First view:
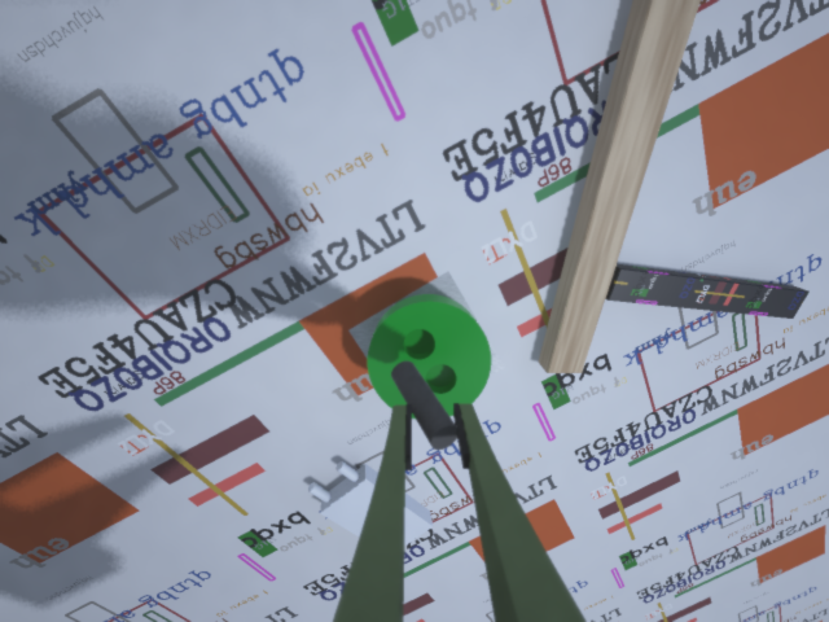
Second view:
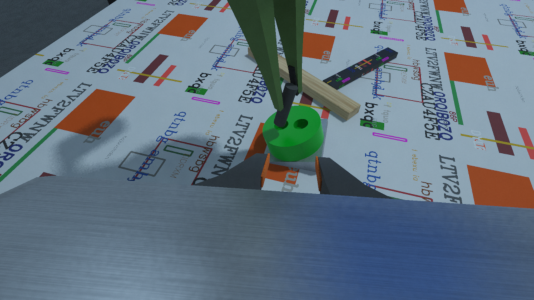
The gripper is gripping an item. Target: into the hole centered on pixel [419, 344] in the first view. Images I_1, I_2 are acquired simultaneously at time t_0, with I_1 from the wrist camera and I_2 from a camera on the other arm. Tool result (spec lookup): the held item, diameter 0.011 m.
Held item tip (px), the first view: (403, 371)
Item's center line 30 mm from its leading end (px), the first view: (434, 420)
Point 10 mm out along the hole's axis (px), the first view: (419, 351)
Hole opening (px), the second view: (281, 124)
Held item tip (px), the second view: (279, 123)
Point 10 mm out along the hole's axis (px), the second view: (278, 117)
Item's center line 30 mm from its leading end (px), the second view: (288, 95)
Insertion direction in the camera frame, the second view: [0.27, 0.65, 0.71]
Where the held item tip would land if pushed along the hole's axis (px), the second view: (282, 132)
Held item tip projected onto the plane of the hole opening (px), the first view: (403, 362)
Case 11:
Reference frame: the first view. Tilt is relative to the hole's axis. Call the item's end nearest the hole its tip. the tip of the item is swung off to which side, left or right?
left
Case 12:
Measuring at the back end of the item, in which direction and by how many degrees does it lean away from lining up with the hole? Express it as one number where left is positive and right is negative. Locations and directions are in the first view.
-23.4°
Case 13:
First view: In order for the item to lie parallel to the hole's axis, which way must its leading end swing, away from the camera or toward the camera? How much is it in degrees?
Away, 19.0 degrees
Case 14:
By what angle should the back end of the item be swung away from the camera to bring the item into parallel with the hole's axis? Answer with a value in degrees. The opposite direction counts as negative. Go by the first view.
-19.0
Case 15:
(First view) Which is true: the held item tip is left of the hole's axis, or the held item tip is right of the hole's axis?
Left
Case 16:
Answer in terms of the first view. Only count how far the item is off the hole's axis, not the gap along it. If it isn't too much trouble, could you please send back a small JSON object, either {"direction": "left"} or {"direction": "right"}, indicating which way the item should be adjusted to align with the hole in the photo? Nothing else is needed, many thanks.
{"direction": "right"}
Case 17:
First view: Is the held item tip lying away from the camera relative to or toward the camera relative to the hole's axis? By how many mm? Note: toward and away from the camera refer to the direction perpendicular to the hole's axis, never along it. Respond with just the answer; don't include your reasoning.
Away, 8 mm
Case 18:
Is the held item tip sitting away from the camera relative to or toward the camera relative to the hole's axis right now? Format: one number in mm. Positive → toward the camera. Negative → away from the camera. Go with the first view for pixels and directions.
-8
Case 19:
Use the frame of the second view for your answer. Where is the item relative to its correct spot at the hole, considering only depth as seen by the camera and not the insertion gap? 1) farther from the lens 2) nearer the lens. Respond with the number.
2
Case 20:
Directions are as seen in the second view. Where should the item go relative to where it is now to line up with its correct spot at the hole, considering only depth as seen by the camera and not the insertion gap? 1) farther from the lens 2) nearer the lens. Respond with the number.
1
